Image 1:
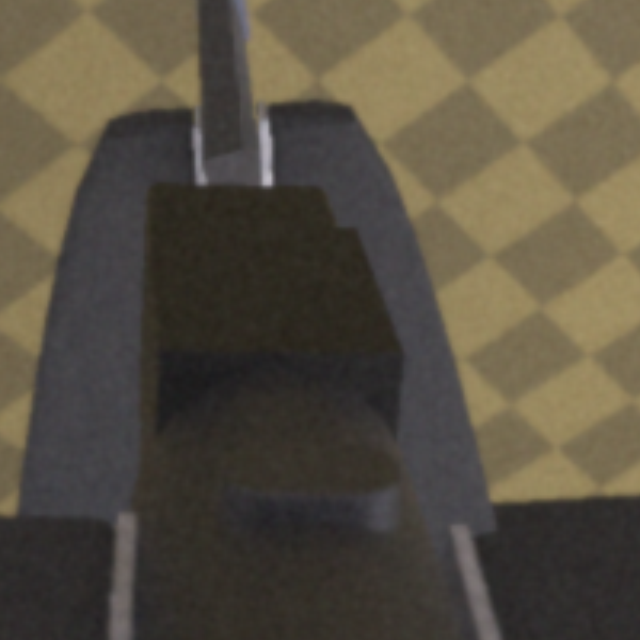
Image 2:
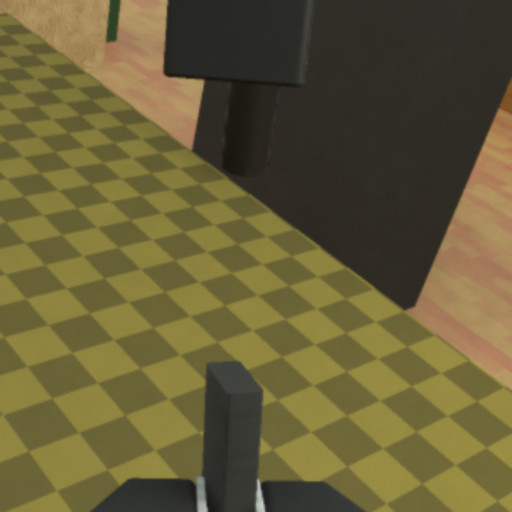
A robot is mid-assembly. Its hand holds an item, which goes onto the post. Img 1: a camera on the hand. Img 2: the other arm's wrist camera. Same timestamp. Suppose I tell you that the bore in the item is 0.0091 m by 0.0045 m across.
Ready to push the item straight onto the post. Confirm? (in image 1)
No. Swing the item's back end 3 degrees to the left, pivoting on its leading end. Turn it 19 degrees anticlockwise, as seen from its back end. Move the item 0.9 mm to the right and 4.0 mm further from the camera. Then push it straight on.
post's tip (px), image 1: (235, 200)
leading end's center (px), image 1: (230, 298)
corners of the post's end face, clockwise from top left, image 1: (200, 161), (244, 149), (270, 238), (227, 249)
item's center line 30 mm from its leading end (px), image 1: (273, 527)
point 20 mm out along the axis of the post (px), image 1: (243, 297)
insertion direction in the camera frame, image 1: [-0.01, -0.38, 0.92]
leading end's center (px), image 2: (235, 80)
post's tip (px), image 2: (233, 376)
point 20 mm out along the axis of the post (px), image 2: (243, 180)
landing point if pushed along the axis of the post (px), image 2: (222, 361)
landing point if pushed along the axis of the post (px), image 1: (222, 156)
